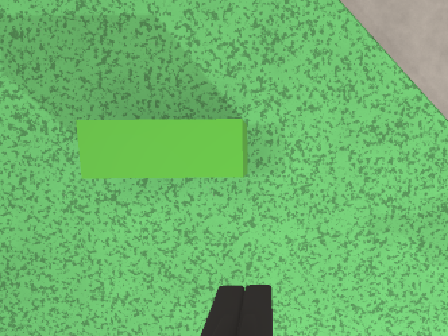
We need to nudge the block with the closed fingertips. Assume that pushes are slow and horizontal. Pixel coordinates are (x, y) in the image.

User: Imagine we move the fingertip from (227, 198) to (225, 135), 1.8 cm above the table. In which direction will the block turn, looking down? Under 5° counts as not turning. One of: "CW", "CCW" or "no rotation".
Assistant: CCW
